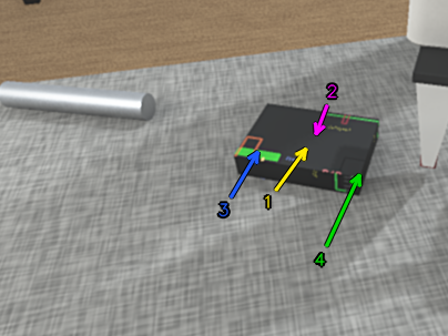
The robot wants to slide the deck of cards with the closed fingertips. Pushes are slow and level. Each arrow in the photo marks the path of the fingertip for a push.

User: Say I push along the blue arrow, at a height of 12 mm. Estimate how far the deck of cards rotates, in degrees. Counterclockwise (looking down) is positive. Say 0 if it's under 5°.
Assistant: -17
